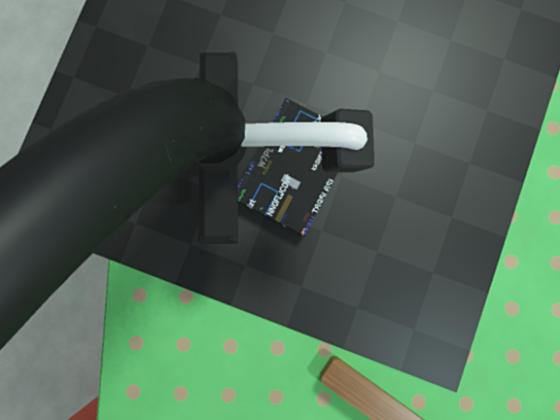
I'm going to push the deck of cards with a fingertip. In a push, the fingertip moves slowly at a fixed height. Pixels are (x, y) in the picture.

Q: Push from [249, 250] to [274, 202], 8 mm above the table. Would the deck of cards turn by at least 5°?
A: No
